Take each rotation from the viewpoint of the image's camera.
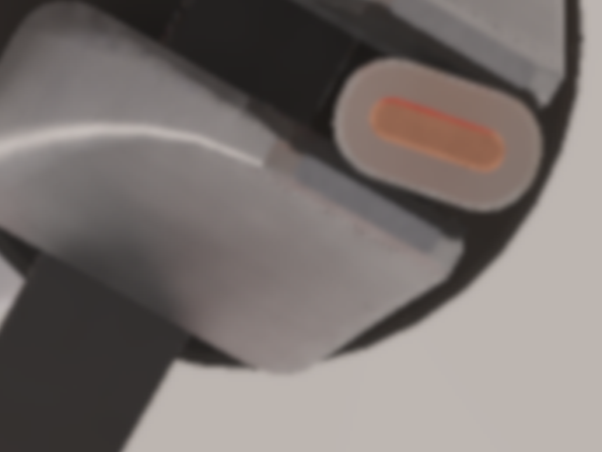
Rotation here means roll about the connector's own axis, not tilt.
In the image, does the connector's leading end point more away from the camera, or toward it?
toward

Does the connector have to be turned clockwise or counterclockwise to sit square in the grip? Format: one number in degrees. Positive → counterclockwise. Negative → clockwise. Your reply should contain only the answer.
-11.5
